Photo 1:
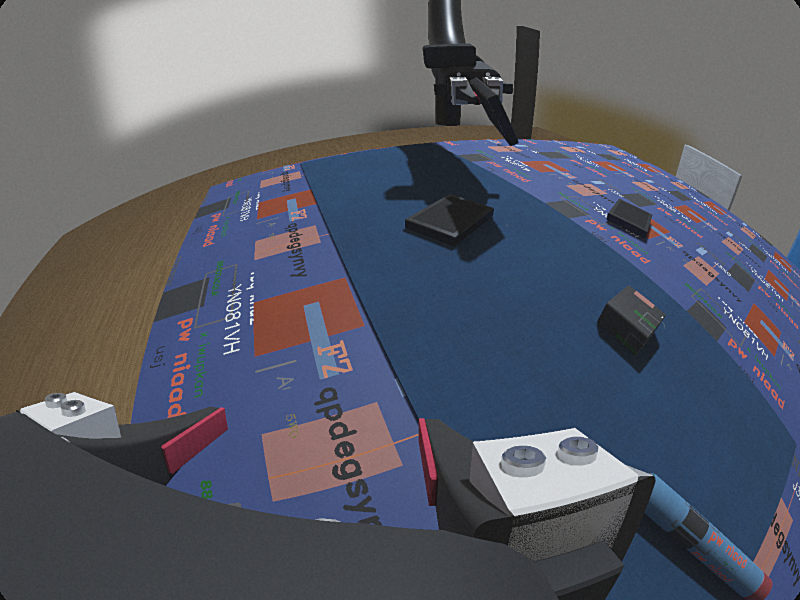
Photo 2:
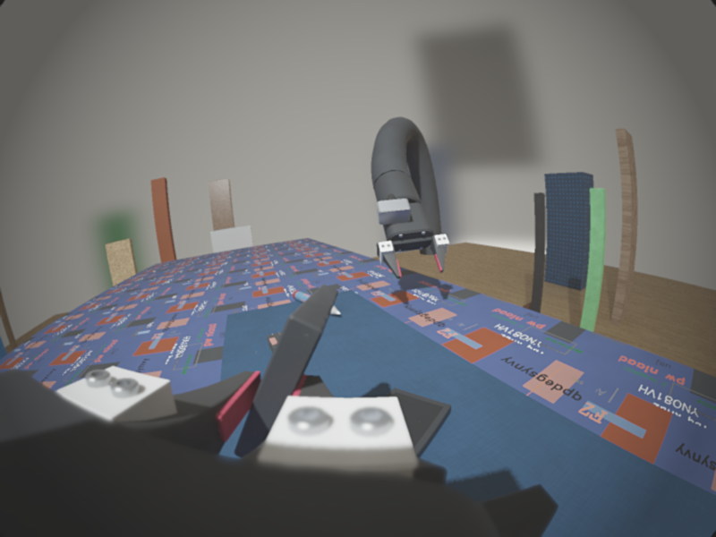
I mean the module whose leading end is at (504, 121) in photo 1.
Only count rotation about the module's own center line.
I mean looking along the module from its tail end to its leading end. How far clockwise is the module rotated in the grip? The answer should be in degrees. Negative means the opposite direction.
25.8
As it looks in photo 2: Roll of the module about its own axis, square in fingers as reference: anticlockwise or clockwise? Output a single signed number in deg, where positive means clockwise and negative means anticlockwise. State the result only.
25.8
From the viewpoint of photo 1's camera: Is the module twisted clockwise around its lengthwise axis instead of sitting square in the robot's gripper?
no
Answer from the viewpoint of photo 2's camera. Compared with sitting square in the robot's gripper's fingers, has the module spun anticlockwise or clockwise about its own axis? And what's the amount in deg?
clockwise, 25.8°
